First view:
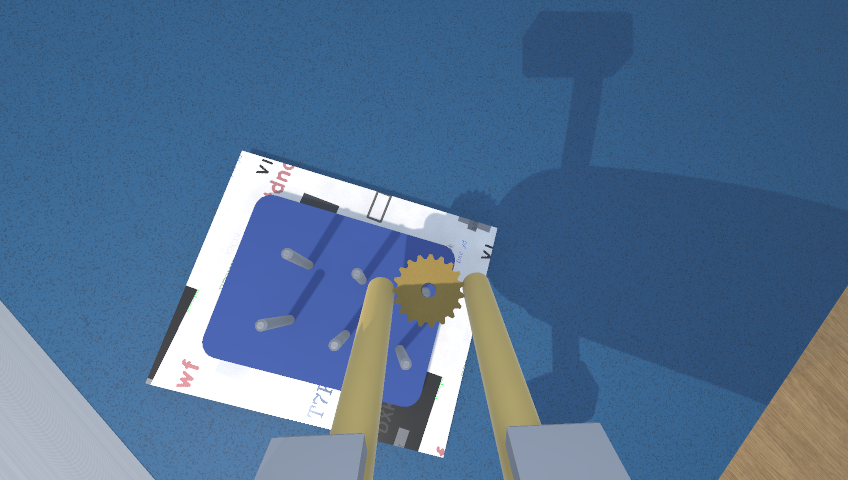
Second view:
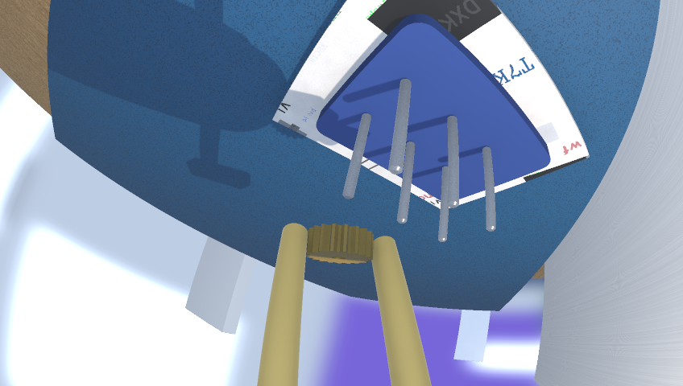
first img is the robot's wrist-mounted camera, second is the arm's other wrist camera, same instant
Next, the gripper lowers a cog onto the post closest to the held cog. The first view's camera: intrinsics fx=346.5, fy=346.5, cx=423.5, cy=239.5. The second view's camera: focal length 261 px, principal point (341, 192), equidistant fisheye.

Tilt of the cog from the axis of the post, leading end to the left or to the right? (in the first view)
right
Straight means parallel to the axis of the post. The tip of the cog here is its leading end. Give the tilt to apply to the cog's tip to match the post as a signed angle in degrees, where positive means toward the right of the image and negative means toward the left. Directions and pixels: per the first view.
-9°
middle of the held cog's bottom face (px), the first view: (428, 290)
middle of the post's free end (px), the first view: (425, 292)
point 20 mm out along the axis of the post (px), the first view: (430, 291)
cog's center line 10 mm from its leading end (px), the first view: (428, 290)
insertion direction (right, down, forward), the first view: [-0.13, 0.17, 0.98]
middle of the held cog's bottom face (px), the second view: (340, 233)
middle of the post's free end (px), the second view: (347, 197)
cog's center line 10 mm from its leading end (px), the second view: (339, 253)
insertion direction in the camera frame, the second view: [0.22, -0.87, 0.43]
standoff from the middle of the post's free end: 19.8 mm
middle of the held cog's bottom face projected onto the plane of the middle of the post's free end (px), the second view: (348, 198)
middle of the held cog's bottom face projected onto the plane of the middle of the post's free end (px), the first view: (423, 291)
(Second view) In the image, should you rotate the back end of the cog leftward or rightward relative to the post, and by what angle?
Leftward, 9°
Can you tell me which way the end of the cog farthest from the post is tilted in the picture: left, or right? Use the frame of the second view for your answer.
Right
